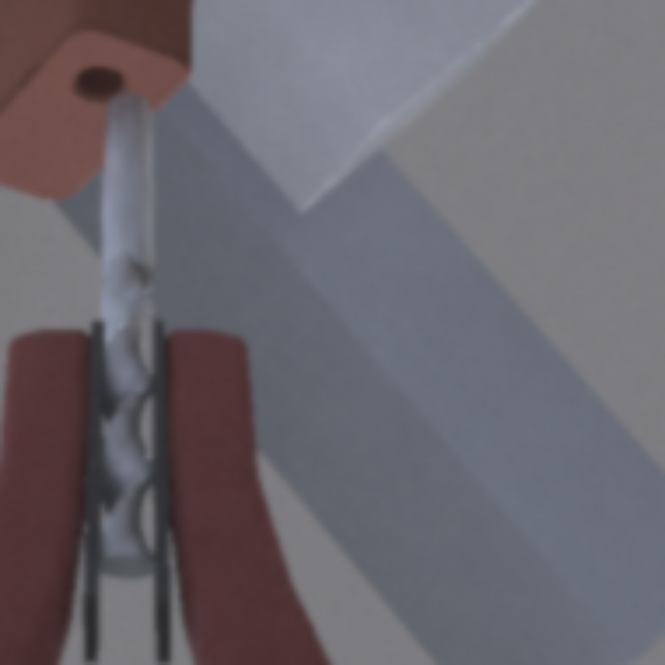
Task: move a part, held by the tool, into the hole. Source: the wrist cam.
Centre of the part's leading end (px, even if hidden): [128, 111]
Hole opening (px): [100, 84]
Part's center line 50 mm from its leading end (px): [127, 428]
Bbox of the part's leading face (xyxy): [110, 94, 147, 127]
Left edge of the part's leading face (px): [110, 110]
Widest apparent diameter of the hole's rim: 49 px
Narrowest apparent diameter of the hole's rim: 29 px
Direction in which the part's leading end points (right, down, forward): [0.01, -0.35, 0.94]
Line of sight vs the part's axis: 27 deg
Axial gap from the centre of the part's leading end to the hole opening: 4.3 mm
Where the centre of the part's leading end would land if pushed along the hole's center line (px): [130, 73]
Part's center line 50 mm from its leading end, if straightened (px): [110, 633]
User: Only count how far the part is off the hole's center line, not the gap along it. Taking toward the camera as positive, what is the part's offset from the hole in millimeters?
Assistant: 1.9 mm
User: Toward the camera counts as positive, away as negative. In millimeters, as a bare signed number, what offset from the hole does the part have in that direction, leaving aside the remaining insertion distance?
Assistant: 1.9
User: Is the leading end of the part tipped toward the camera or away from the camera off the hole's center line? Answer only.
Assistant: Away
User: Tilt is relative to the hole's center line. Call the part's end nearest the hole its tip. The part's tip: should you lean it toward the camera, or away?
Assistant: toward
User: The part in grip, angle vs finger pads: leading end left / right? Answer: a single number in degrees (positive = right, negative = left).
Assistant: 0
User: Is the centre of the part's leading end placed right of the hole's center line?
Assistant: Yes
